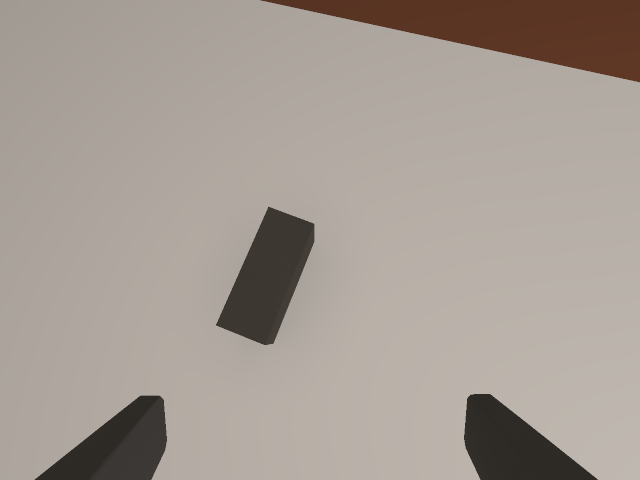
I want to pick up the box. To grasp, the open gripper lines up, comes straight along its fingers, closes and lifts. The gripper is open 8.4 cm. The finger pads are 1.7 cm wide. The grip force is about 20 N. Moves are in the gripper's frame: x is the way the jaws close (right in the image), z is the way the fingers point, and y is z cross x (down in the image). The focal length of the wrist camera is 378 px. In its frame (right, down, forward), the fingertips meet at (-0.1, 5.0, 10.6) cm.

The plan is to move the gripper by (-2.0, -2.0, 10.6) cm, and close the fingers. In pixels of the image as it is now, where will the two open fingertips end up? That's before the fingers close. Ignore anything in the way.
(202, 259) and (357, 259)

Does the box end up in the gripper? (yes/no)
yes

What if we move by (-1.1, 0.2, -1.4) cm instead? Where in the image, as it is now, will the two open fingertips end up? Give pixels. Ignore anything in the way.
(99, 465) and (442, 462)

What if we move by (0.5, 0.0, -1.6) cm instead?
(158, 464) and (511, 462)

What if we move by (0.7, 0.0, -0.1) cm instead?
(190, 421) and (492, 420)

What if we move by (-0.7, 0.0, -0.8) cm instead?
(127, 439) and (451, 438)

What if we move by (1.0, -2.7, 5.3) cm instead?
(235, 275) and (443, 275)

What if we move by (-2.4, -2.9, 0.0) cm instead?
(65, 321) and (383, 321)

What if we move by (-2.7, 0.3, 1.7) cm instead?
(102, 395) and (362, 394)
